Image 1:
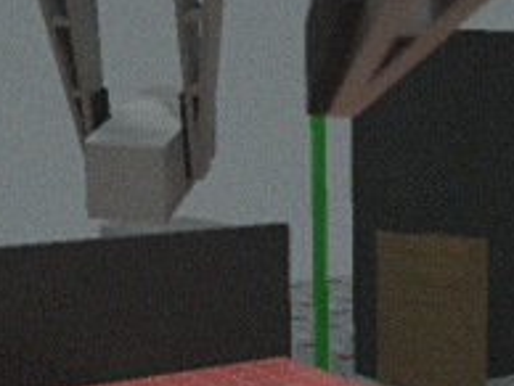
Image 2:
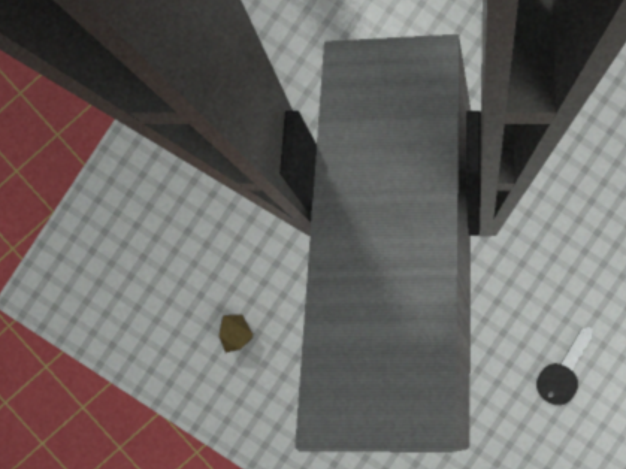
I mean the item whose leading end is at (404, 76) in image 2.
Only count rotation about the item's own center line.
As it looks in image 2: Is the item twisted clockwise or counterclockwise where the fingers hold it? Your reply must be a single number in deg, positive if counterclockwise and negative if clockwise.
5

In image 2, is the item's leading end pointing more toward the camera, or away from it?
Away

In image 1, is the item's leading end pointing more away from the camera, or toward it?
Toward
